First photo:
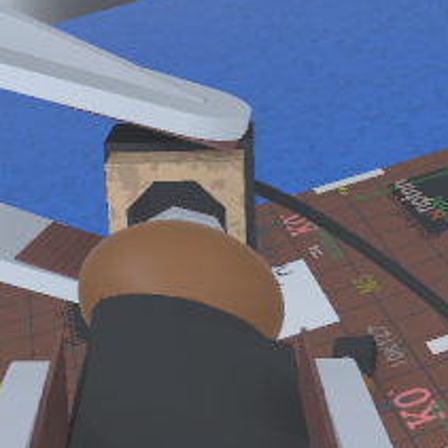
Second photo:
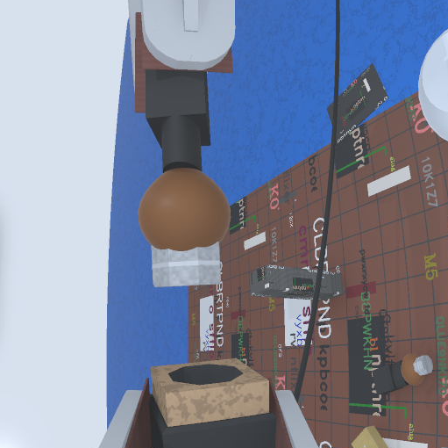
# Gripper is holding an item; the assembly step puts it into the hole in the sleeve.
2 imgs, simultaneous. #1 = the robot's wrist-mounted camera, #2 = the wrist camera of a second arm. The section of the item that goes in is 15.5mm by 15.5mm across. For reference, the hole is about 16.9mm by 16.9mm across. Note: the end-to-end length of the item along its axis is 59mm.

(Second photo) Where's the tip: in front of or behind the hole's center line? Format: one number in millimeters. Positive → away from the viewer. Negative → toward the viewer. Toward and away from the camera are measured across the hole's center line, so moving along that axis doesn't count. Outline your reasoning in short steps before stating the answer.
The second photo: tip at (187, 285), hole at (205, 373)
The first photo: tip at (181, 257), hole at (176, 228)
Let g be the gap along the axis, d the offset away from the second photo's camera, and s the offset to the right in the second photo
s ≈ -3.2 mm
In the second photo it looks 20.6 mm out along the axis: 0.96 g + 0.27 d = 20.6
In the first photo it looks 1.6 mm across the axis (right is positive): 1.0 d + 0.05 s = 1.6
Solving: g = 21.0 mm, d = 1.8 mm
Answer: 1.8
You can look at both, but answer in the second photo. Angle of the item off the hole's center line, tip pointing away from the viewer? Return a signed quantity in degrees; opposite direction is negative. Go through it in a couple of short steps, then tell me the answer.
If it were straight, the item would be seen about 86° from end-on
It's seen about 90° from end-on
Its tail end leans 90 - 86 = 4° away from the viewer, so its tip points toward the viewer
Answer: -4
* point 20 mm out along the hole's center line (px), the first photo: (166, 271)
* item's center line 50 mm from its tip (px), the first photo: (182, 424)
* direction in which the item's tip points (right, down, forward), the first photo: [-0.01, -0.23, 0.97]
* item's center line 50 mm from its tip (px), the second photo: (179, 87)
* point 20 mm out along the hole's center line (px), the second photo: (201, 289)
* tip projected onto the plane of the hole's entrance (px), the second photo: (192, 372)
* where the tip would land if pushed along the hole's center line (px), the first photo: (190, 213)
